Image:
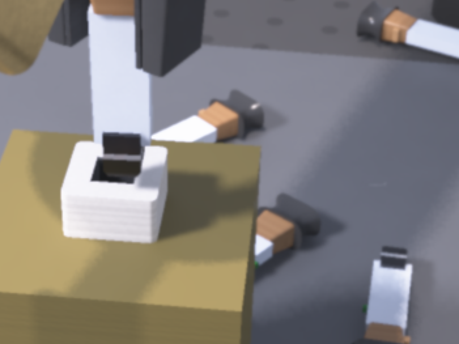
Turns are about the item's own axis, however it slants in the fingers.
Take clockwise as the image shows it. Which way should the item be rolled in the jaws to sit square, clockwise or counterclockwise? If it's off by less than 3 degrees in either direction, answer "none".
clockwise
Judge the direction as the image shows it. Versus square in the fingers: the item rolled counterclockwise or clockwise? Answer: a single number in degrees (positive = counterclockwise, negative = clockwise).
28
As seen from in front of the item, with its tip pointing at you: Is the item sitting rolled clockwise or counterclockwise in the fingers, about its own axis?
clockwise
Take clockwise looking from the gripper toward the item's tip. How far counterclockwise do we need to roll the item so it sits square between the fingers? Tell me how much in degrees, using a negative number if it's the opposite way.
-28
